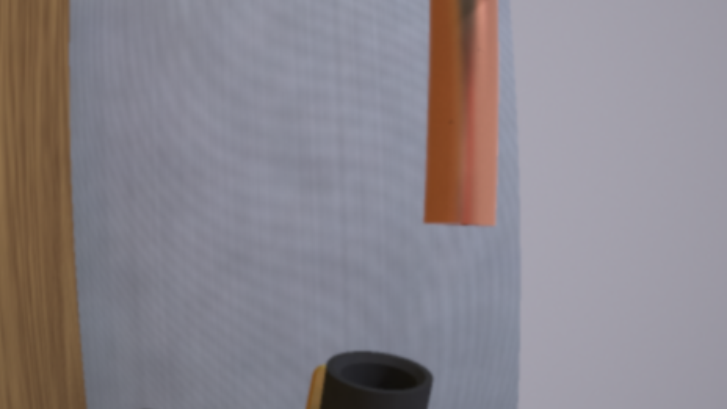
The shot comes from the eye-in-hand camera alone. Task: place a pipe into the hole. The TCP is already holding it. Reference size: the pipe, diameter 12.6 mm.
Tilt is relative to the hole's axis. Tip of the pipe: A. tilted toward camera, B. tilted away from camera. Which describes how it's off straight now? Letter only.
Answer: A
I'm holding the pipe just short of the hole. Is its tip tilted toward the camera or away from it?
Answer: Toward the camera.
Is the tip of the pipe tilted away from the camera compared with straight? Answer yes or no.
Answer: no
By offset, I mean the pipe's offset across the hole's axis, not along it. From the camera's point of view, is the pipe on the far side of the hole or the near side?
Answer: The far side
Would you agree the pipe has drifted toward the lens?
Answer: No
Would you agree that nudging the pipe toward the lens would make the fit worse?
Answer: No
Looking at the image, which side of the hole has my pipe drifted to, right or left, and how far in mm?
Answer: Right, 9.4 mm
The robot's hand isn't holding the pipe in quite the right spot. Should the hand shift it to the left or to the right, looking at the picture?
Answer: It should shift it to the left.
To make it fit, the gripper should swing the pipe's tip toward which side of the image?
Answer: Left
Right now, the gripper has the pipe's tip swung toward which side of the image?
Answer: Right
